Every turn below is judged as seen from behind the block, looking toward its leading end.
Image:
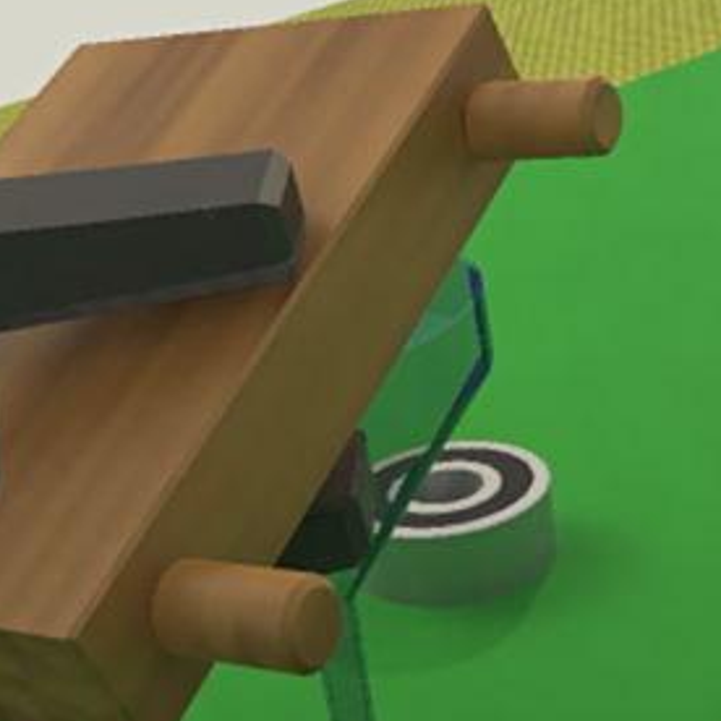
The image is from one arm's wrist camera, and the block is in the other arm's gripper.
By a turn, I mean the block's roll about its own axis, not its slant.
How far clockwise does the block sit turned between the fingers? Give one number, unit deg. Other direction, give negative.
16
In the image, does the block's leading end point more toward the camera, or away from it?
Toward
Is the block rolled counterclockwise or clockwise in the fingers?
Clockwise
